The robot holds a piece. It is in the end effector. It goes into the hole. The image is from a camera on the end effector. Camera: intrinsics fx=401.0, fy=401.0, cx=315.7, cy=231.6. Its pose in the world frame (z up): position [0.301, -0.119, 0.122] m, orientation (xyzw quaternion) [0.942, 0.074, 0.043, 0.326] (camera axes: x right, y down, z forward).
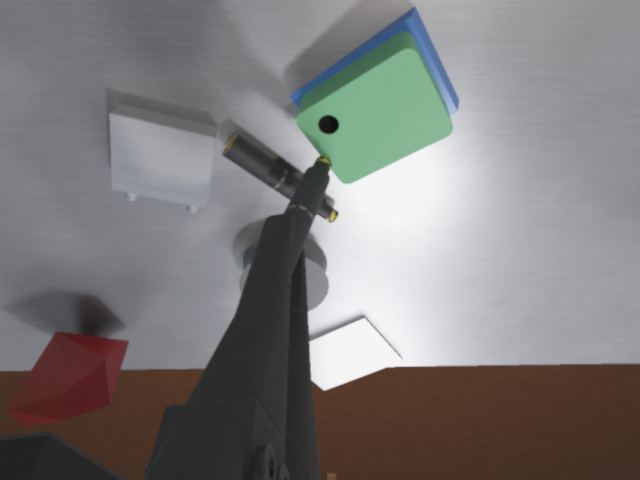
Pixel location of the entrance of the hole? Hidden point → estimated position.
[328, 124]
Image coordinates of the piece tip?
[323, 162]
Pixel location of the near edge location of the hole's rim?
[329, 115]
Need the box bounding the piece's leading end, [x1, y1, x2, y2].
[315, 155, 332, 169]
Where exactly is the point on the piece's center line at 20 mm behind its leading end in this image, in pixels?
[309, 193]
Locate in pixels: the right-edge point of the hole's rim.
[339, 126]
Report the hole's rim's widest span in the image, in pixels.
21
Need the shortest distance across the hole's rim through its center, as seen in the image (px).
19
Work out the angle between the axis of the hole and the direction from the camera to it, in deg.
28
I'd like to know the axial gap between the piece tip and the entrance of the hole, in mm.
1
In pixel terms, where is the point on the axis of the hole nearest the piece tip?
[328, 125]
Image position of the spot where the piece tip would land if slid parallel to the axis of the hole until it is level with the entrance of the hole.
[324, 161]
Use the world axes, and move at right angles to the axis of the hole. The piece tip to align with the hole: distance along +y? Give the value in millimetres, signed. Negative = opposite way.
16
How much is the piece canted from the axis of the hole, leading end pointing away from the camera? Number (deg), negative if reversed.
-3
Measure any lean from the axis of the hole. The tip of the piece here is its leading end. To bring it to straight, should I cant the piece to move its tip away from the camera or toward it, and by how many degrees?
Tip away from the camera, 3°
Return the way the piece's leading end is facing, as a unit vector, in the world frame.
[0.28, 0.17, -0.95]
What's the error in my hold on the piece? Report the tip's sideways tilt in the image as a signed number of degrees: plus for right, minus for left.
11°
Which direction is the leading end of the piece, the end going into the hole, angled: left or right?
right
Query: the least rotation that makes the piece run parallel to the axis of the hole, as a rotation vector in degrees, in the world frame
[-4, 10, 1]
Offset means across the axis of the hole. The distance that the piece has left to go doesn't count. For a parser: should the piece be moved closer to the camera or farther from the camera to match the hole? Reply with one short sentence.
It should be moved closer to the camera.
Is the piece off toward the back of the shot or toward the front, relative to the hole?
Toward the back
